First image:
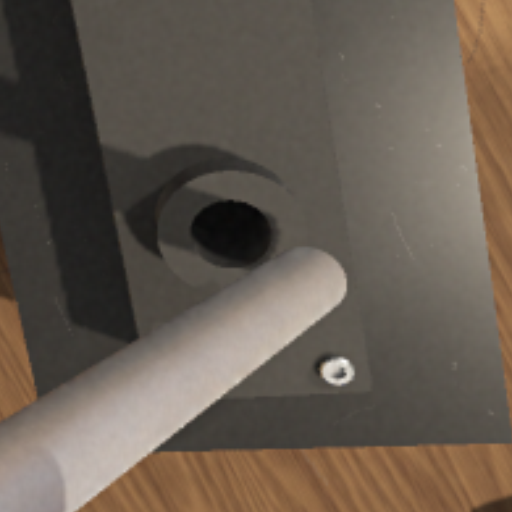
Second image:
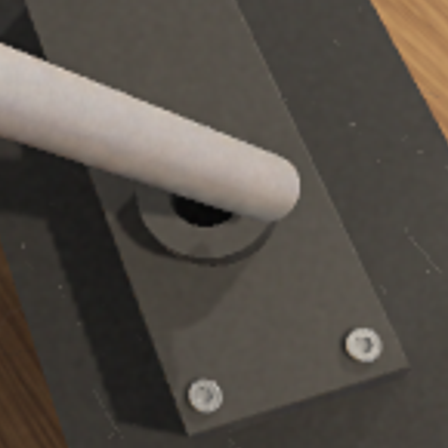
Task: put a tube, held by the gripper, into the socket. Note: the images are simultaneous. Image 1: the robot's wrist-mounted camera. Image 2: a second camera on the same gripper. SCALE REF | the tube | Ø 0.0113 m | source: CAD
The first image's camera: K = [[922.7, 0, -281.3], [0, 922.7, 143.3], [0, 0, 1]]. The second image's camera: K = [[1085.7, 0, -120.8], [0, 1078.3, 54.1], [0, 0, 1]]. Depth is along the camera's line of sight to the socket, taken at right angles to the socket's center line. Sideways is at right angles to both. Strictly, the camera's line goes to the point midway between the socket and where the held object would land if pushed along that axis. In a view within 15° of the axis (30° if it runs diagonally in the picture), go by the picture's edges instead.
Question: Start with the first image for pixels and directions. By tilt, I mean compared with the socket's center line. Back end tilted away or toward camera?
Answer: toward

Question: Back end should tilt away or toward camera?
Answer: away

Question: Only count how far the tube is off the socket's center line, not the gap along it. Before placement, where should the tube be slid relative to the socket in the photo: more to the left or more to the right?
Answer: It should be slid more to the left.

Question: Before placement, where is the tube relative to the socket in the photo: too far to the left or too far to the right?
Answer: It's too far to the right.

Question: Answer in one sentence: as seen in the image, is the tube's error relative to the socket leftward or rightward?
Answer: Its error is rightward.

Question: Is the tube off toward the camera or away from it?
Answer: away

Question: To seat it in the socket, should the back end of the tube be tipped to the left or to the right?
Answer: right

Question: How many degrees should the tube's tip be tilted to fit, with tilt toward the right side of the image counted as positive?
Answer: -22°

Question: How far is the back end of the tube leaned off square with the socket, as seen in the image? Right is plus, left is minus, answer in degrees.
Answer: -22°
